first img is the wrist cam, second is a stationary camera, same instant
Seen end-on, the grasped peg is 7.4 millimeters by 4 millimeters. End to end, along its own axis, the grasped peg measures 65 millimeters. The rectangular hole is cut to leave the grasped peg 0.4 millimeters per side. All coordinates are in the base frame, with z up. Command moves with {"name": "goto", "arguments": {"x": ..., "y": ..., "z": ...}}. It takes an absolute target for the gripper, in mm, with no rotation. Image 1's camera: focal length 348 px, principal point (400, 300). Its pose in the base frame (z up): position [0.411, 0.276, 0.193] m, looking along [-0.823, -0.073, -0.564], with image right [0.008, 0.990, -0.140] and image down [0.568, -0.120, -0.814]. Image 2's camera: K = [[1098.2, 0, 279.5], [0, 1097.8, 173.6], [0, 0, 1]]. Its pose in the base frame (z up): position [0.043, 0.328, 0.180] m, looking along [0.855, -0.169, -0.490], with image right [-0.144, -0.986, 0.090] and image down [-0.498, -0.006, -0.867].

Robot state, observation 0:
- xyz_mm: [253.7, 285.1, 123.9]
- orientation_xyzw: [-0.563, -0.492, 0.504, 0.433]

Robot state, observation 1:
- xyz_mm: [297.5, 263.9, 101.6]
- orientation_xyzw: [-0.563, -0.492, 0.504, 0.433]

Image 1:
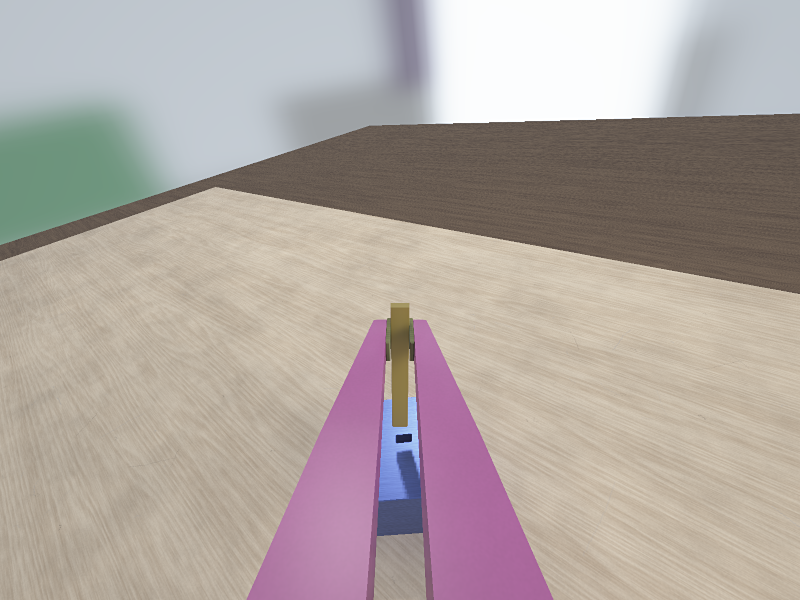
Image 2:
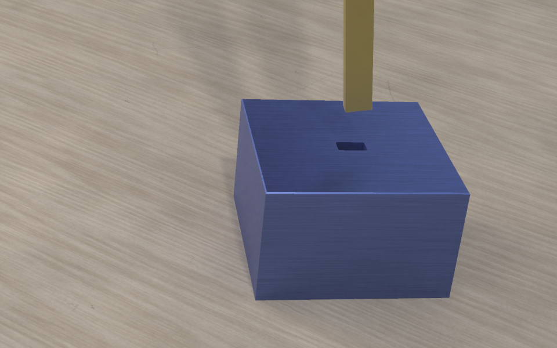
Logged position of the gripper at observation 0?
[253.7, 285.1, 123.9]
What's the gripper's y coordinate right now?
263.9 mm
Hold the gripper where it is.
{"name": "goto", "arguments": {"x": 297.5, "y": 263.9, "z": 101.6}}
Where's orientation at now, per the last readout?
[-0.563, -0.492, 0.504, 0.433]
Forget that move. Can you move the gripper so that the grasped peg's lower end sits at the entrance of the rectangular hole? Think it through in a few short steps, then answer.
Now at [297.5, 263.9, 101.6]
Move by [0.0, 0.2, -12.2]
x: 297.5 + 0.0 = 297.5
y: 263.9 + 0.2 = 264.1
z: 101.6 - 12.2 = 89.4
Answer: {"name": "goto", "arguments": {"x": 297.5, "y": 264.1, "z": 89.4}}
